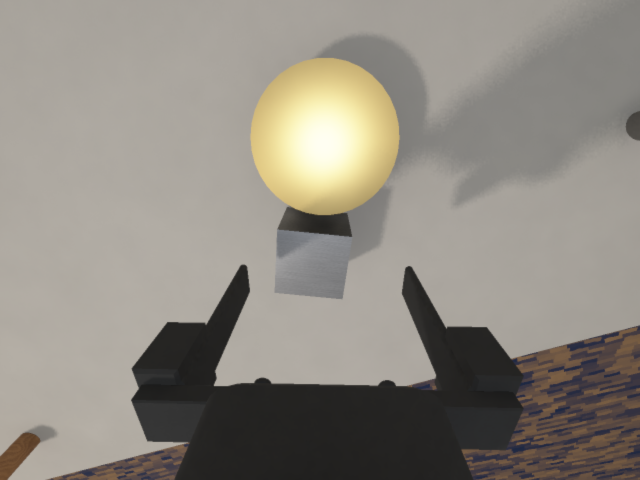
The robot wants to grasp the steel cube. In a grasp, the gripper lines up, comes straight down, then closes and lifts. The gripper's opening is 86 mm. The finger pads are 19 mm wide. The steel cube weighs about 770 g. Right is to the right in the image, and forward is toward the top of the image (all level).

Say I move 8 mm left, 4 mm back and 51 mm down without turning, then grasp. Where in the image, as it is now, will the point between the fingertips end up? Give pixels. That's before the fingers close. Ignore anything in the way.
(315, 247)

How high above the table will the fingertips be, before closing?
19 mm

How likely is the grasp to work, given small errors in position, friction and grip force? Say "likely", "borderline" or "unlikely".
likely

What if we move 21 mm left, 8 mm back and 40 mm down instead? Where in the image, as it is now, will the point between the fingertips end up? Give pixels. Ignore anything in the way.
(296, 257)

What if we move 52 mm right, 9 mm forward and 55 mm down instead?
(397, 228)

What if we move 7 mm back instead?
(325, 289)

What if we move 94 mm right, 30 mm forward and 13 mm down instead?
(497, 222)

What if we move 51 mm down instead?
(325, 242)

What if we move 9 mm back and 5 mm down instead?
(325, 288)

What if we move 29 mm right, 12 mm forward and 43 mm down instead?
(369, 230)
